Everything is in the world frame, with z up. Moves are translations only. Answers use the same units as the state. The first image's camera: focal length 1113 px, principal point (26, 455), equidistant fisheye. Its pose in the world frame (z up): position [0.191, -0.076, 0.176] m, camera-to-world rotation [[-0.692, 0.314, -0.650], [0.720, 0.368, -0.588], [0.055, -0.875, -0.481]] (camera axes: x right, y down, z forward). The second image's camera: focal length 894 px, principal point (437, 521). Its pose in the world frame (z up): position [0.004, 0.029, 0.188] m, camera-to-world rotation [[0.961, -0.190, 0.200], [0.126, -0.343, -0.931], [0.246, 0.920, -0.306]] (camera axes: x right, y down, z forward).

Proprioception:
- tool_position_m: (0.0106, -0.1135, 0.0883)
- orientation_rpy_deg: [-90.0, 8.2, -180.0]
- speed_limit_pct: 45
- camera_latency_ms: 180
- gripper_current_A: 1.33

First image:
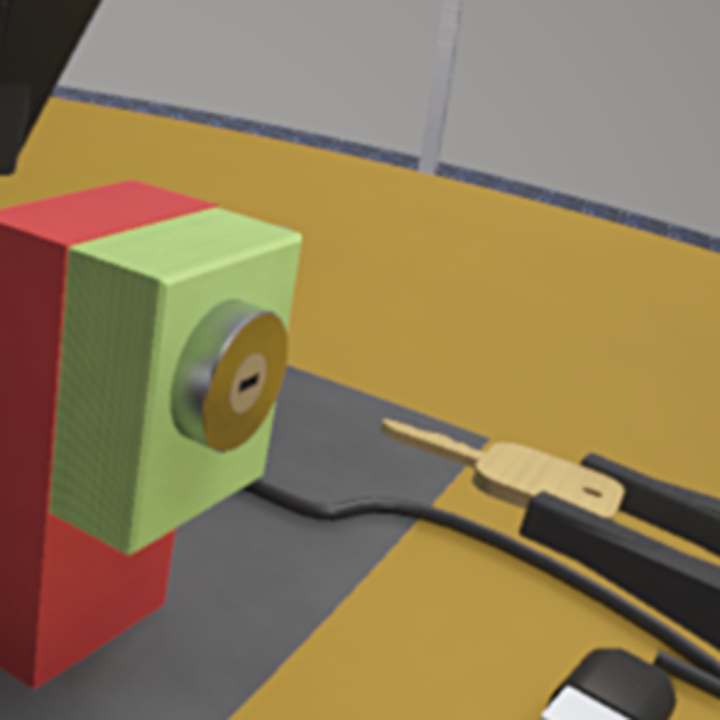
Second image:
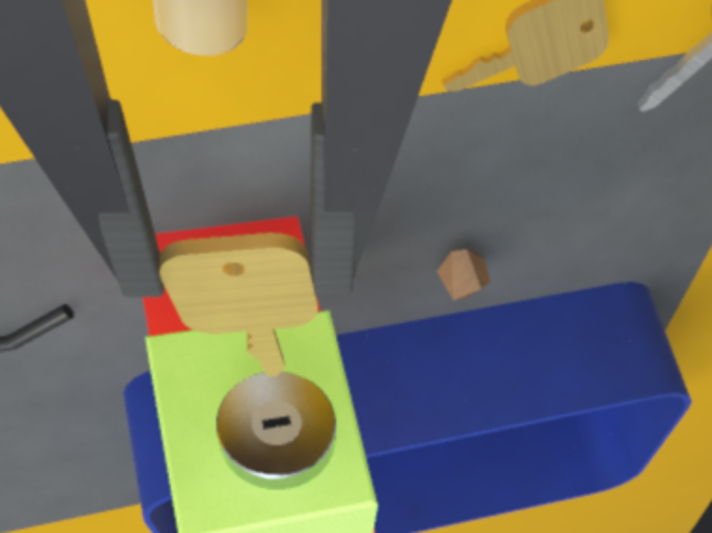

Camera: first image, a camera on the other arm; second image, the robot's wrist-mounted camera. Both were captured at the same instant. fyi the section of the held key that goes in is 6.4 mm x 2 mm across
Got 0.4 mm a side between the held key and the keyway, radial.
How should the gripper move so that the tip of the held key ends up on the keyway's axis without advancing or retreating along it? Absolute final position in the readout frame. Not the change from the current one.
(0.0108, -0.1135, 0.0857)

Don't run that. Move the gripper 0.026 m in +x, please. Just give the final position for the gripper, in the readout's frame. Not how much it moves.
(0.0366, -0.1135, 0.0883)
